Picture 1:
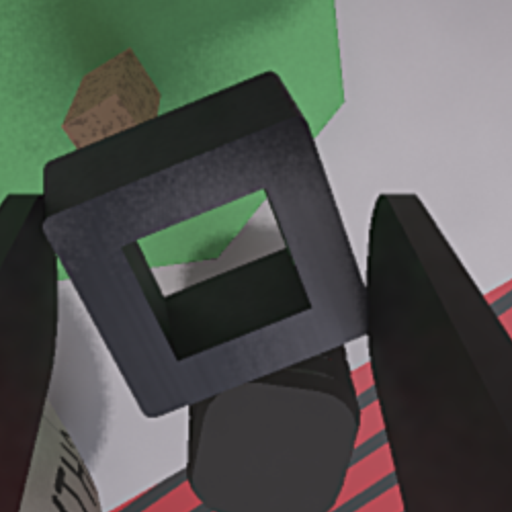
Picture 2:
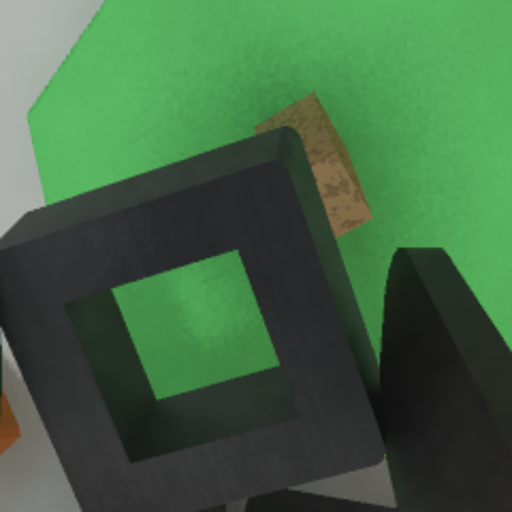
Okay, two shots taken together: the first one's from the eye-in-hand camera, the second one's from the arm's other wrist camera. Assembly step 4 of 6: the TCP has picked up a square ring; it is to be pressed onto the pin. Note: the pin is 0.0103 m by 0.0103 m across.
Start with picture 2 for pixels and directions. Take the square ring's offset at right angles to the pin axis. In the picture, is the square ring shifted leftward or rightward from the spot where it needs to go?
It's shifted leftward.
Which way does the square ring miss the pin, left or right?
left
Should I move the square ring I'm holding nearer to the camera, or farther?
I should move it farther.
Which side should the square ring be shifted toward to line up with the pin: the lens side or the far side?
the far side
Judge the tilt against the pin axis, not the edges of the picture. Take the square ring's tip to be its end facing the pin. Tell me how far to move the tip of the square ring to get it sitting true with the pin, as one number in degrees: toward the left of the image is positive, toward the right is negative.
8°
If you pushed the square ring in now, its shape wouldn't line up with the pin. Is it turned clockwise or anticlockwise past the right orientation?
It's turned clockwise past it.
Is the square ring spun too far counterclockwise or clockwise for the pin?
Clockwise
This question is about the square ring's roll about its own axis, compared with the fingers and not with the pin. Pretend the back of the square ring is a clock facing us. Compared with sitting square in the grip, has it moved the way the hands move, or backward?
It has moved backward, 21°.
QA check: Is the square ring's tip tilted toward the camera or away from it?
The tip is tilted 6° away from the camera.
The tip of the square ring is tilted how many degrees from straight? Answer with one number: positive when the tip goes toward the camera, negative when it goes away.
-6°
